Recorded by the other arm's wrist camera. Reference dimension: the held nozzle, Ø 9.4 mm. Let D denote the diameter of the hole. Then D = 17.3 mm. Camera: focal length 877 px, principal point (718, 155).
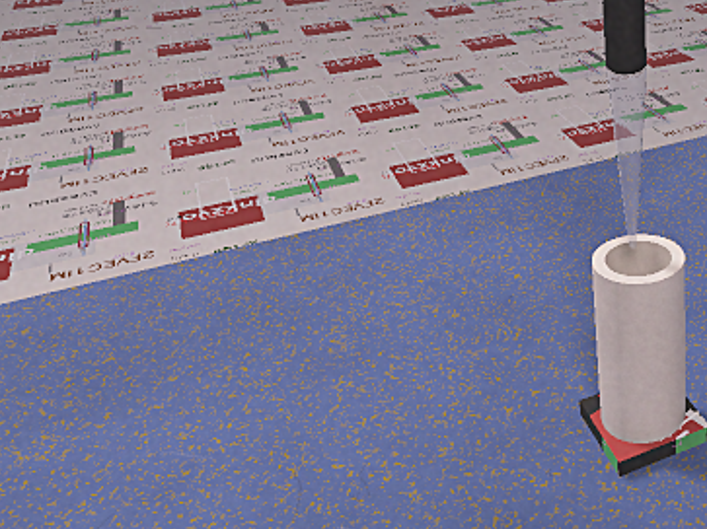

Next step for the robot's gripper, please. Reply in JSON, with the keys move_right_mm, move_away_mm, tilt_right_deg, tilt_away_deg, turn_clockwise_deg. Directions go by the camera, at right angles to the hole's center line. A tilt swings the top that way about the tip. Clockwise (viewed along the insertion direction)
{"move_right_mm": 1.3, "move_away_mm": 0.5, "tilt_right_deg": 0, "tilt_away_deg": 0, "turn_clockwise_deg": 0}
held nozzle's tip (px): (632, 246)
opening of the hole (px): (638, 258)
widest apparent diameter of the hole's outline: 67 px
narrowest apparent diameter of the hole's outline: 35 px
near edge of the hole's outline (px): (639, 276)
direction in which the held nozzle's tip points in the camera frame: [-0.01, 0.90, 0.43]
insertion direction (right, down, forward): [-0.01, 0.90, 0.43]
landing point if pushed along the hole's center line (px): (633, 259)
